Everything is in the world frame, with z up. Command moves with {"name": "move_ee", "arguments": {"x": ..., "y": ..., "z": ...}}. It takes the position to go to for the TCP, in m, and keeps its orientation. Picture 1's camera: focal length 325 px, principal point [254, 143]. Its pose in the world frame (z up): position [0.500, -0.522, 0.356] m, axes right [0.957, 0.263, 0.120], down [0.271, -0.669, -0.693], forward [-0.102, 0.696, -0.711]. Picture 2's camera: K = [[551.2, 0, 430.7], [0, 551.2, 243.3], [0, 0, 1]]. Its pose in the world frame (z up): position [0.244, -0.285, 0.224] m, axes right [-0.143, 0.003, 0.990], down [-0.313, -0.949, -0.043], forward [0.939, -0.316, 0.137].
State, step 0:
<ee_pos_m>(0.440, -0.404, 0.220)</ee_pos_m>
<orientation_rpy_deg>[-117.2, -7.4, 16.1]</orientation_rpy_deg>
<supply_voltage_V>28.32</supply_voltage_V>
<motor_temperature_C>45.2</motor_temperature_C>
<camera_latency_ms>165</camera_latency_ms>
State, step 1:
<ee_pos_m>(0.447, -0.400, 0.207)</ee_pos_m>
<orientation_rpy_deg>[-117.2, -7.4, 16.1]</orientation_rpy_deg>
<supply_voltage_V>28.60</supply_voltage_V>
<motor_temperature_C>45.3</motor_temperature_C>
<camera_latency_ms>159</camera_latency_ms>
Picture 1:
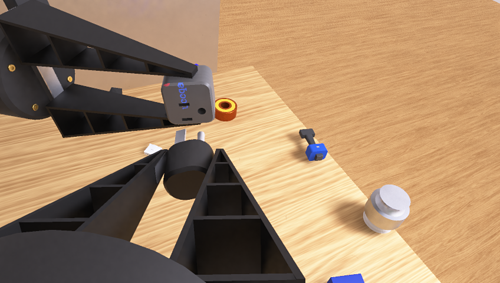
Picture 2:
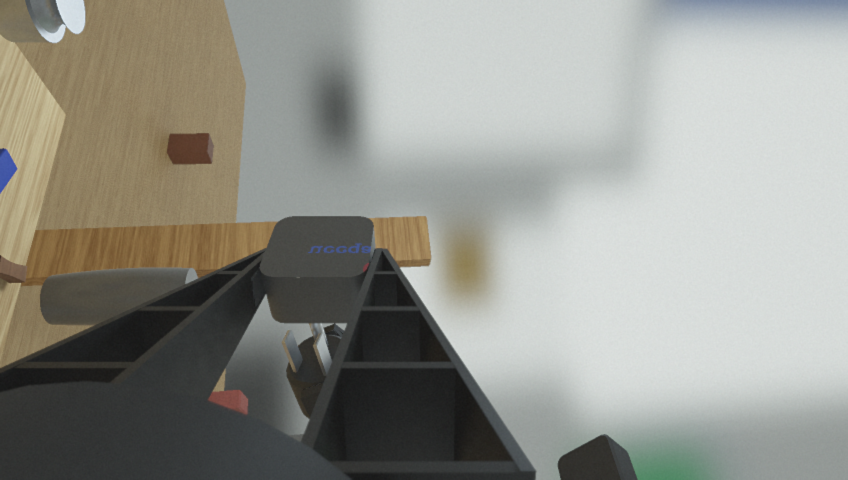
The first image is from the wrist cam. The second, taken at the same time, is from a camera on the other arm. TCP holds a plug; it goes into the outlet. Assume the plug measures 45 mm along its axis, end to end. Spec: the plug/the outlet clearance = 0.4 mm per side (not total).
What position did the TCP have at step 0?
(0.440, -0.404, 0.220)
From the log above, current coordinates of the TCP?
(0.447, -0.400, 0.207)
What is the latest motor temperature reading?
45.3 C
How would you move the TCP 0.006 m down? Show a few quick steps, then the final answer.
Now at (0.447, -0.400, 0.207)
Move by (0.000, 0.000, -0.006)
x: 0.447 + 0.000 = 0.447
y: -0.400 + 0.000 = -0.400
z: 0.207 - 0.006 = 0.201
=> {"name": "move_ee", "arguments": {"x": 0.447, "y": -0.400, "z": 0.201}}
